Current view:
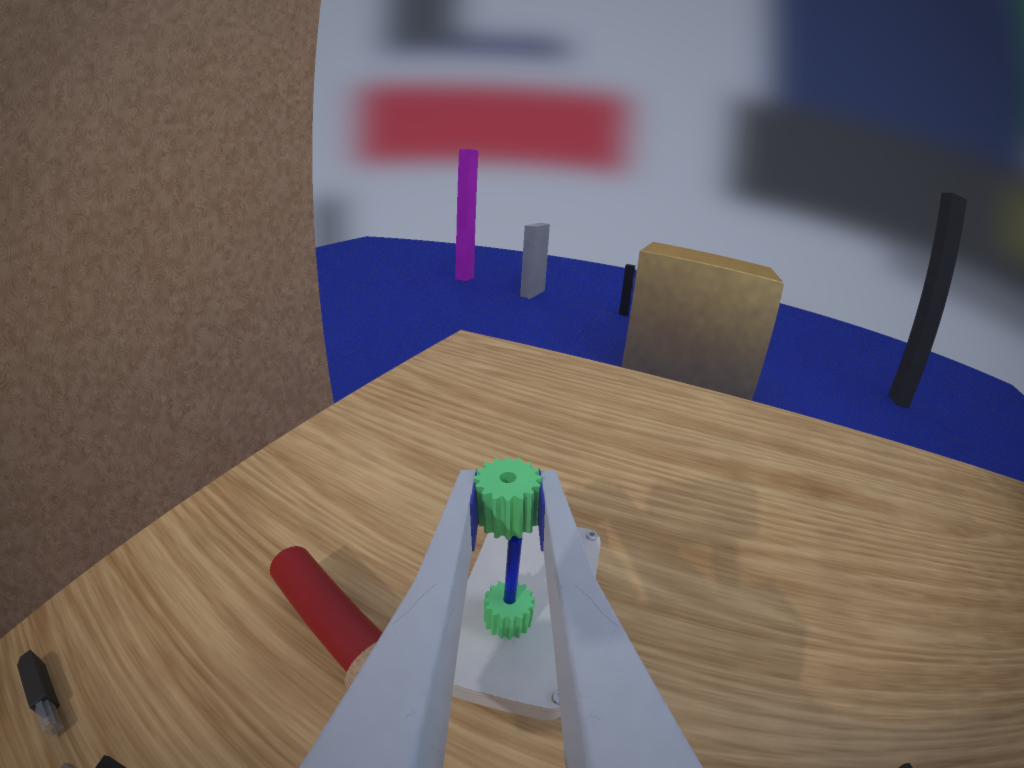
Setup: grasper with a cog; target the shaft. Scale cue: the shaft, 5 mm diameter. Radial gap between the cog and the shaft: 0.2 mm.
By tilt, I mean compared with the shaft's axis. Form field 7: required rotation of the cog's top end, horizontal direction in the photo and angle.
Right, 3°

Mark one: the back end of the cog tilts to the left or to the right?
left

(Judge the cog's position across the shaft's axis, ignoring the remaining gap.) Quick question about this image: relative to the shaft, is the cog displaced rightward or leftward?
It's displaced leftward.

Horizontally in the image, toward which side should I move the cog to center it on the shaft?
The right.

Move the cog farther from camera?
No

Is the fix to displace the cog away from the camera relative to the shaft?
No

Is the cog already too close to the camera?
No
